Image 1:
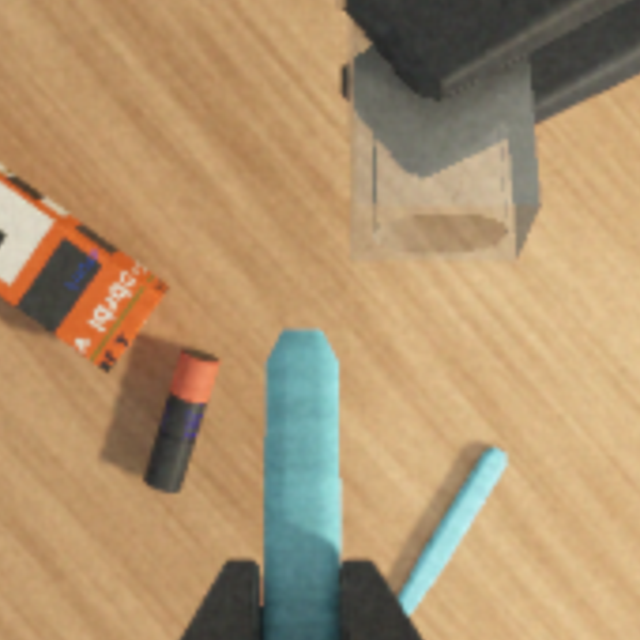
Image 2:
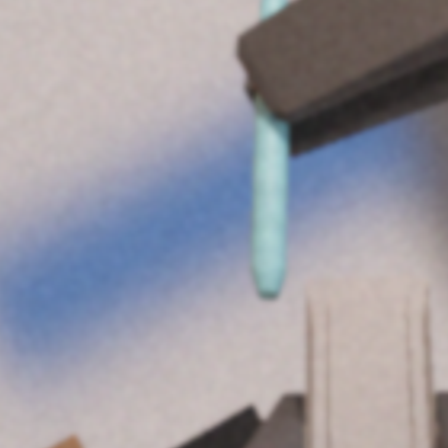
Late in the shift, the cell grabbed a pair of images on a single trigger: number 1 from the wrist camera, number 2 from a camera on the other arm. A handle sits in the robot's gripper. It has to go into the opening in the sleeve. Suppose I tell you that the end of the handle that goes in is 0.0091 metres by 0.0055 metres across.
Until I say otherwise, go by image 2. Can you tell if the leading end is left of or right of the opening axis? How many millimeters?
15 mm left

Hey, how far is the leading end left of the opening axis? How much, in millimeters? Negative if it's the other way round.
+15

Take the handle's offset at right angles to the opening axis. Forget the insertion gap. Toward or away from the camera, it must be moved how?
Toward the camera

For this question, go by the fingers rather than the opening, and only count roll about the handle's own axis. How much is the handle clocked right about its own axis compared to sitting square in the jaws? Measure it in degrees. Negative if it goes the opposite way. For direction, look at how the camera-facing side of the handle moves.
0

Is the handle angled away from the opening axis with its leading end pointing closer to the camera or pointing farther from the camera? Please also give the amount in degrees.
0°

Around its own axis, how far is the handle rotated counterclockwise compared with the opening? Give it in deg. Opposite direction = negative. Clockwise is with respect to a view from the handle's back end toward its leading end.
0
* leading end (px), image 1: [301, 333]
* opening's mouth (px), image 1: [440, 234]
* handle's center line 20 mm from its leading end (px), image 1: [301, 491]
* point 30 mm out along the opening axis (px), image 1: [452, 496]
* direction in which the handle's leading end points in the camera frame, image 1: [0.04, -0.92, 0.38]
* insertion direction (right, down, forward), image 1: [0.04, -0.92, 0.38]
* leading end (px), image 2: [267, 295]
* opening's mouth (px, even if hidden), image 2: [366, 302]
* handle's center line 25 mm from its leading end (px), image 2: [270, 155]
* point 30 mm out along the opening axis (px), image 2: [361, 116]
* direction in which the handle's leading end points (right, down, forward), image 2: [-0.01, 0.88, -0.47]
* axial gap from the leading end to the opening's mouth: 7 mm
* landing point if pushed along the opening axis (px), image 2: [267, 337]
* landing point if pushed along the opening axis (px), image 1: [302, 282]
